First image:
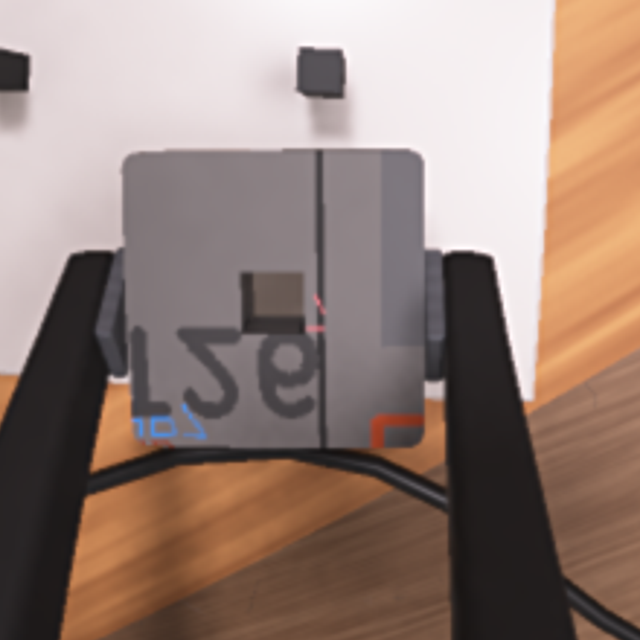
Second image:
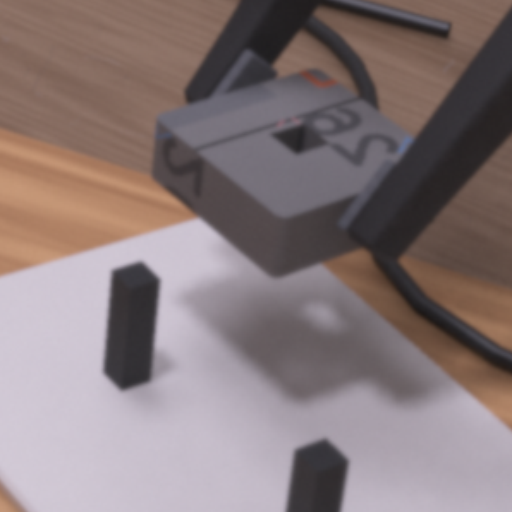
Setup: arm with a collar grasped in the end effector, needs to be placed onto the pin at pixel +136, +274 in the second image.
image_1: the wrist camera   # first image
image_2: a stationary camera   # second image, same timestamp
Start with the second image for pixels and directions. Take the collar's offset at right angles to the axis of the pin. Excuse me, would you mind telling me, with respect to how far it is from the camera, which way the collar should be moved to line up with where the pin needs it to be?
Nearer the camera
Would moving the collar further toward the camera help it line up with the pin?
Yes
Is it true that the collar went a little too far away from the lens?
Yes
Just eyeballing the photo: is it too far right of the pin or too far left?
It's too far right.
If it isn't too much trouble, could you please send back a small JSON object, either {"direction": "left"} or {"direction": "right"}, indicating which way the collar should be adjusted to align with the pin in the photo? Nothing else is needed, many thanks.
{"direction": "left"}
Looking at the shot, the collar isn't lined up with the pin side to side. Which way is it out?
Right
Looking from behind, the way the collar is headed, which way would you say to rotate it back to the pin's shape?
Clockwise.
